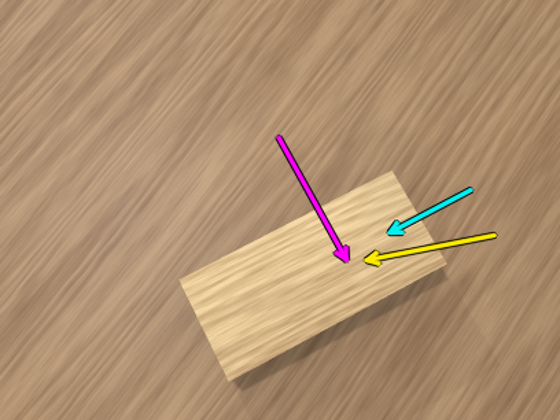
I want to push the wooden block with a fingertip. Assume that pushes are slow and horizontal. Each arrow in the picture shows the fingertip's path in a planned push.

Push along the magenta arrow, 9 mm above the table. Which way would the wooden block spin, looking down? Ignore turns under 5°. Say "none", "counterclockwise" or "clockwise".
clockwise
